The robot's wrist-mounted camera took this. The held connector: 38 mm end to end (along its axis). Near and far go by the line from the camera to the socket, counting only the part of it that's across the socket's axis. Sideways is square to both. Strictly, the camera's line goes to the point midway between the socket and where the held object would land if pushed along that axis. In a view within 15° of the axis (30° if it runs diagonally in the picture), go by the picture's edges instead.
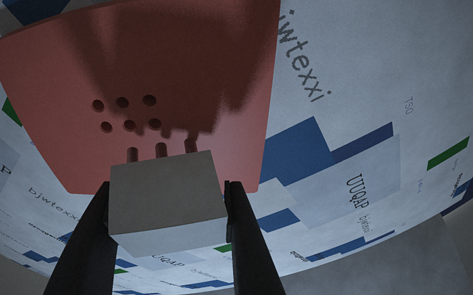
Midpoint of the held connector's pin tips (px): [163, 155]
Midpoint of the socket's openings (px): [125, 115]
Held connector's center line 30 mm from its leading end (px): [170, 219]
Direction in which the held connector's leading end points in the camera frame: [-0.26, -0.73, 0.64]
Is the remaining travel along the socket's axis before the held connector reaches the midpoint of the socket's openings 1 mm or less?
No
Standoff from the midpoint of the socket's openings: 10 mm
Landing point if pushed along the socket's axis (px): [166, 139]
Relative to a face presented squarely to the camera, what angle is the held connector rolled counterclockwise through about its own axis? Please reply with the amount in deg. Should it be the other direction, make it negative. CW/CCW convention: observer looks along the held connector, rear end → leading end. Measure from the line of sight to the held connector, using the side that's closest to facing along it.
+7
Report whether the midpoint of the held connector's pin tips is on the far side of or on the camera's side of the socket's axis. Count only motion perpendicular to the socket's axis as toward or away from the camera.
Far side
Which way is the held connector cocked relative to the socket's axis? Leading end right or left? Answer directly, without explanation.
Left
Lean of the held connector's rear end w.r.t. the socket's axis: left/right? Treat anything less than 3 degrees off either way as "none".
Right
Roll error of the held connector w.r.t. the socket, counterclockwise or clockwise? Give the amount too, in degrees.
Clockwise, 2 degrees
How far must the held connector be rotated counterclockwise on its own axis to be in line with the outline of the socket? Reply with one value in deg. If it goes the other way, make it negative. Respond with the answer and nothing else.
+2
